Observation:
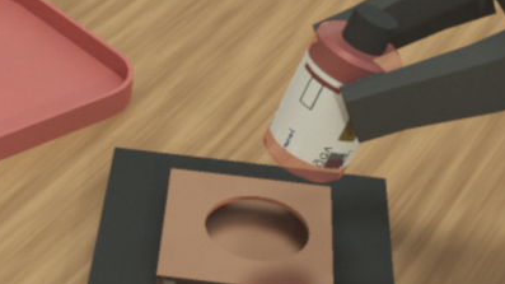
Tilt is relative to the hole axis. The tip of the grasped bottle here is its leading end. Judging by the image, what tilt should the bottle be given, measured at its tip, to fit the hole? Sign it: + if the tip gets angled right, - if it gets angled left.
16°
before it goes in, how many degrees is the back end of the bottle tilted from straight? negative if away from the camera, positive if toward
-6°
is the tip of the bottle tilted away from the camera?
no
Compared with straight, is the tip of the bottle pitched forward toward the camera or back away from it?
The tip is pitched forward toward the camera.
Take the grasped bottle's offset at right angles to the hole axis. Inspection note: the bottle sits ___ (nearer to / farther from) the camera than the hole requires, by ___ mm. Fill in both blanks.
Farther from, 4 mm
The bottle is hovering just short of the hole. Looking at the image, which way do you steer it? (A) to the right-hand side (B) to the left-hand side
B
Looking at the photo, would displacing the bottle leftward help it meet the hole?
Yes
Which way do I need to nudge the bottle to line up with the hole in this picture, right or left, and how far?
Left, 13 mm
